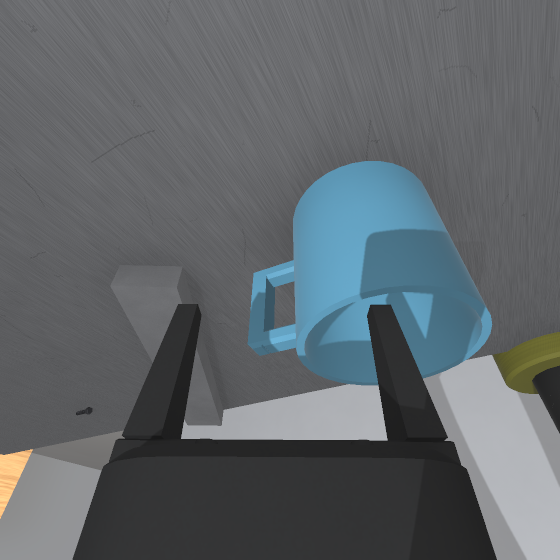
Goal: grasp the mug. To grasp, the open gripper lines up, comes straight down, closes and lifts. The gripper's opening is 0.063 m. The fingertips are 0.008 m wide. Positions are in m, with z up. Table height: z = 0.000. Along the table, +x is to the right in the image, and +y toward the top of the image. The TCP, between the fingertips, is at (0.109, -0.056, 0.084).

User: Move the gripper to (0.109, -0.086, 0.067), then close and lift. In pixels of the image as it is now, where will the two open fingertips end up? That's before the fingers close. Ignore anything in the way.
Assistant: (216, 317) and (349, 317)

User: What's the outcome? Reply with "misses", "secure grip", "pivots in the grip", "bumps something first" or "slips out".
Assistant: secure grip

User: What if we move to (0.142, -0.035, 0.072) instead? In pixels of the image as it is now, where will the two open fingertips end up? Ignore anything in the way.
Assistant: (287, 245) and (469, 245)
